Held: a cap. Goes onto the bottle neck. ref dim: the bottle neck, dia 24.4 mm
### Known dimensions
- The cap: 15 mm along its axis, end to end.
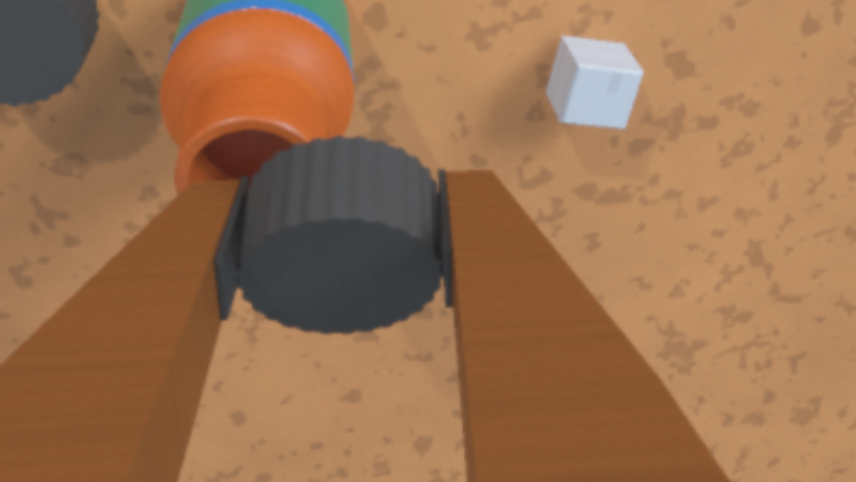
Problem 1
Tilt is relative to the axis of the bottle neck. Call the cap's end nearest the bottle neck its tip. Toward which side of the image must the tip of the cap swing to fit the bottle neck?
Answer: Left
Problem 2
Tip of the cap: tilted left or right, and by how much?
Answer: Right by 3°
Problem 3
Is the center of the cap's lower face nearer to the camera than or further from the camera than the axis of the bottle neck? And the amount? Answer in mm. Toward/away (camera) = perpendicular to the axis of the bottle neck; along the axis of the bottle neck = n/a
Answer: 3 mm nearer
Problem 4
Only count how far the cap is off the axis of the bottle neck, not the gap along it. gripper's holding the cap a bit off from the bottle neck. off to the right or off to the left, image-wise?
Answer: to the right
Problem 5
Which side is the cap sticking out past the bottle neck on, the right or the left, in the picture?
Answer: right
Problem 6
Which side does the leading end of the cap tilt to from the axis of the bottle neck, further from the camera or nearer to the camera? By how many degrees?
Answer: 15° nearer
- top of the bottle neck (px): (250, 180)
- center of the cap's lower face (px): (345, 199)
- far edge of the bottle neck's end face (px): (249, 235)
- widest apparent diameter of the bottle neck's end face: 144 px
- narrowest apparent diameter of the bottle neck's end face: 115 px
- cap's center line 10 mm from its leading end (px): (342, 252)
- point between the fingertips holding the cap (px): (346, 198)
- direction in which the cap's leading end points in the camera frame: [-0.08, -0.65, 0.76]
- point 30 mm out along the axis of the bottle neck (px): (235, 308)
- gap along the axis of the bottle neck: 10 mm
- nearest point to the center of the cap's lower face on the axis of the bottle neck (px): (245, 217)
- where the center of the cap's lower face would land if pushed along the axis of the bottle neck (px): (343, 163)
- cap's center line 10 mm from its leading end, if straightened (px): (346, 239)
